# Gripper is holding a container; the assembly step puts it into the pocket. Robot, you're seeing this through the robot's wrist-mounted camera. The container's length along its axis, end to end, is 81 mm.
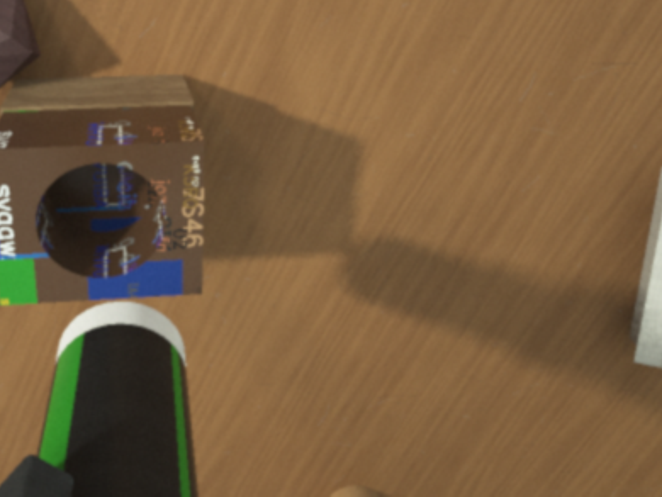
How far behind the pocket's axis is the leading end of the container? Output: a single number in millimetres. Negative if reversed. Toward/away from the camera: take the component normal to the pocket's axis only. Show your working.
Leading end at (121, 350), pocket at (101, 222)
Gap along the axis ≈ 31.7 mm
Pushed straight in, it lands at (120, 277)
Its miss has a component of 55.0 px away from the viewer
Scale that way ≈ 2.86 px/mm
Offset = 55.0 / 2.86 = 19.2 mm
Final answer: 19.2
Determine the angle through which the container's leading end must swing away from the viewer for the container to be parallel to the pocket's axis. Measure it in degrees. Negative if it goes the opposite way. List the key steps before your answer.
Leading end at (121, 350)
30 mm back along its center line: (116, 450)
If it were straight, that would be at (123, 453)
The difference has a component of 3.5 px toward the viewer
At about 3.67 px/mm, that's 3.5 / 3.67 = 1.0 mm
Its tail end leans asin(1.0 / 30) = 2° that way, so its leading end points away from the viewer
Final answer: -2
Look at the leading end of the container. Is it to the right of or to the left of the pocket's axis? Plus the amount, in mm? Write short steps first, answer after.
Leading end at (121, 350), pocket at (101, 222)
Gap along the axis ≈ 31.7 mm
Pushed straight in, it lands at (120, 277)
Its miss has a component of 20.5 px to the right
Scale that way ≈ 3.29 px/mm
Offset = 20.5 / 3.29 = 6.2 mm
Final answer: right, 6.2 mm
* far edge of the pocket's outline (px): (100, 278)
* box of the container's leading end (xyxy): [67, 304, 175, 395]
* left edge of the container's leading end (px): (67, 350)
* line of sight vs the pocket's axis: 30 deg
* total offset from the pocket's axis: 20.2 mm
